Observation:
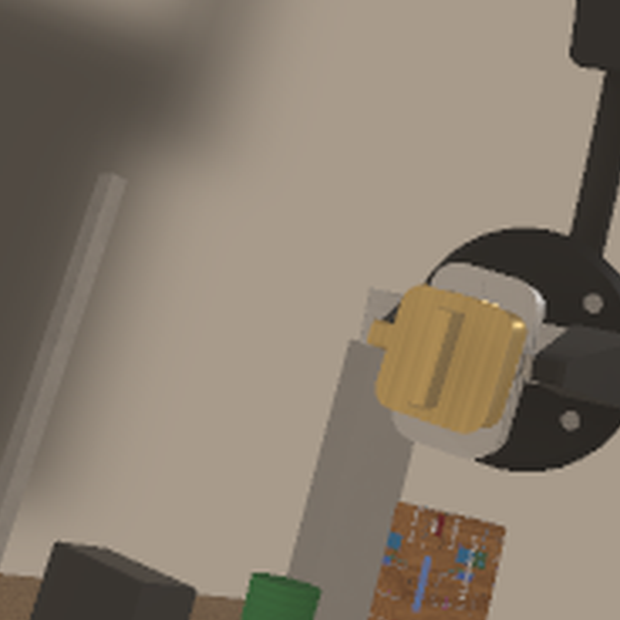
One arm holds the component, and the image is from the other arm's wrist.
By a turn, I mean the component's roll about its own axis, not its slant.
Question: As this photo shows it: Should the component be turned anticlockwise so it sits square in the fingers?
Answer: Yes
